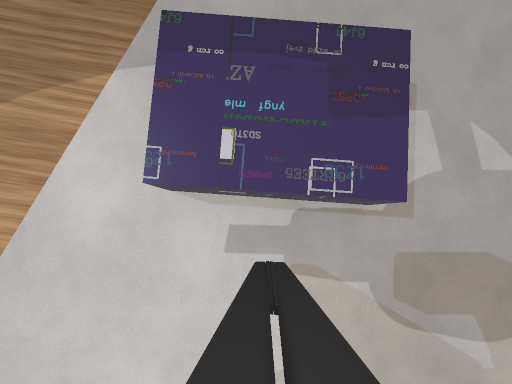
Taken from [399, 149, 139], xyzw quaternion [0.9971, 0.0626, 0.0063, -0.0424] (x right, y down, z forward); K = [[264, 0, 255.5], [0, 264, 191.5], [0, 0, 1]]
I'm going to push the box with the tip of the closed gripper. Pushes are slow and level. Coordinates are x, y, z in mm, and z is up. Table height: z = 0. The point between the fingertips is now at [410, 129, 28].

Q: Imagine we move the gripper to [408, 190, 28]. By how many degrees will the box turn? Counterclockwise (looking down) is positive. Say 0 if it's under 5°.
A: 0
